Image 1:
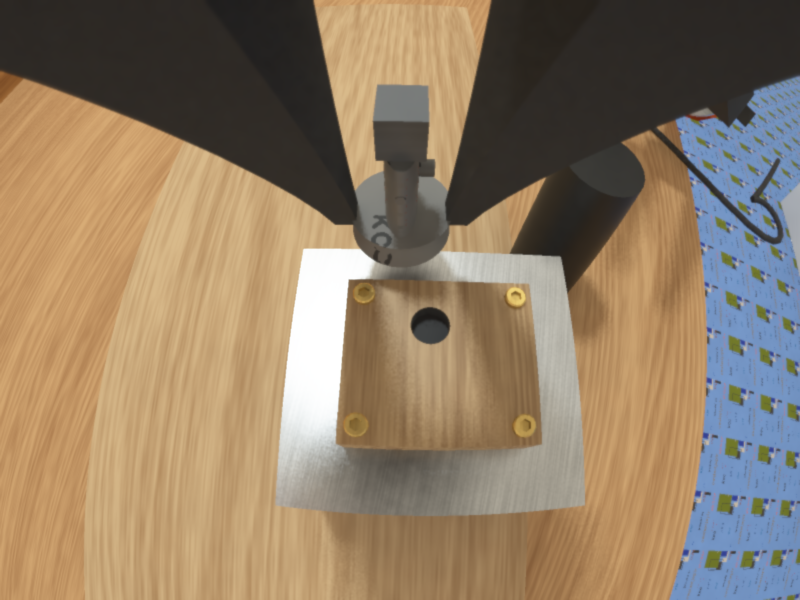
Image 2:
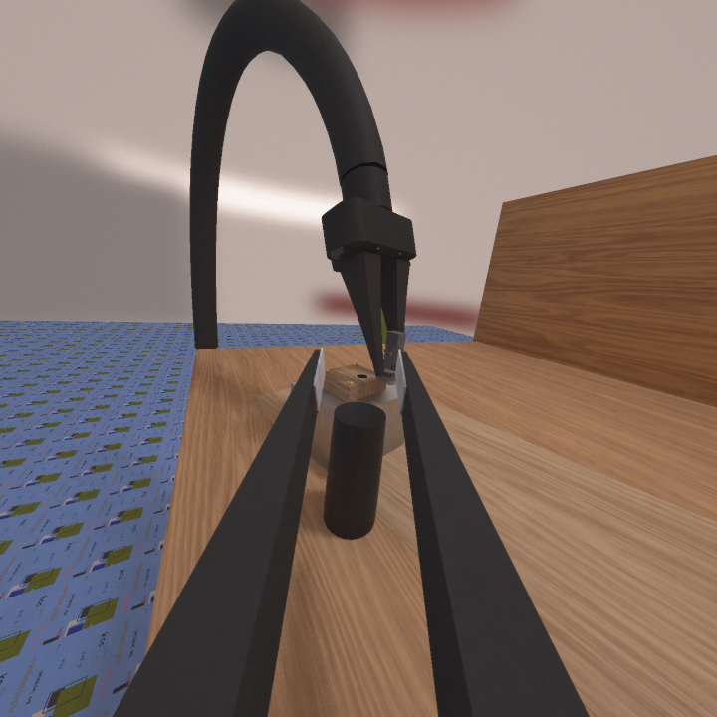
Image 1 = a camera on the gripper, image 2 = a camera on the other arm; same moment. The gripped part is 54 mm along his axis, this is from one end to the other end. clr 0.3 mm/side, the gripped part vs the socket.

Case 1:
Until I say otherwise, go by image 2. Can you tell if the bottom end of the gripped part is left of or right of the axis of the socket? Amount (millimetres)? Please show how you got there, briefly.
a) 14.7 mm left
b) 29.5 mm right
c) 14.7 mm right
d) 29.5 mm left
Tip at (389, 383), socket at (362, 376)
Gap along the axis ≈ 0.9 mm
Pushed straight in, it lands at (389, 384)
Its miss has a component of 28.0 px right
Scale that way ≈ 0.95 px/mm
Offset = 28.0 / 0.95 = 29.5 mm
Answer: b
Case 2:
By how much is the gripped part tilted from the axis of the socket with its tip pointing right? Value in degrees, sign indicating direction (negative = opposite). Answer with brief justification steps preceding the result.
Tip at (389, 383)
50 mm back along its center line: (396, 335)
If it were straight, that would be at (396, 335)
The difference has a component of 0.2 px right
At about 1.03 px/mm, that's 0.2 / 1.03 = 0.2 mm
Its top leans asin(0.2 / 50) = 0° that way
Answer: 0
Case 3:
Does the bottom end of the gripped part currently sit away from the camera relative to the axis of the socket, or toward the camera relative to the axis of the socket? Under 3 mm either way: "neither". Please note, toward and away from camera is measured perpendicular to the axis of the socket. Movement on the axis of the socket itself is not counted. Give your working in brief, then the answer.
Image 2: tip at (389, 383), socket at (362, 376)
Image 1: tip at (401, 236), socket at (430, 325)
Let g be the gap along the axis, d the offset away from image 2's camera, and s the offset to the right in image 2
s ≈ 29.5 mm
In image 2 it looks -3.8 mm out along the axis: 0.94 g + 0.34 d - 0.02 s = -3.8
In image 1 it looks 26.6 mm out along the axis: 0.36 g - 0.72 d + 0.6 s = 26.6
Solving: g = 0.9 mm, d = -11.9 mm
Answer: toward
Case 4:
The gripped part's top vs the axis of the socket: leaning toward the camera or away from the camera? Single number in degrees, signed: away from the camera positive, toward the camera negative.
0
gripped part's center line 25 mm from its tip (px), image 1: (401, 185)
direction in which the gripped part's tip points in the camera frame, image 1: [0.00, 0.42, 0.91]
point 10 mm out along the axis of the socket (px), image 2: (363, 367)
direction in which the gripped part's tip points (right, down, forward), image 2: [-0.10, 0.96, 0.27]
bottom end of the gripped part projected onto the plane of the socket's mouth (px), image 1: (401, 237)
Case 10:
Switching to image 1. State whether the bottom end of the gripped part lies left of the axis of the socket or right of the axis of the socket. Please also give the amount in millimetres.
11.1 mm left
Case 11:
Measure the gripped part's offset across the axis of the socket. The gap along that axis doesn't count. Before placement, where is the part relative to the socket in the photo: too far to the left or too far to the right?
It's too far to the left.
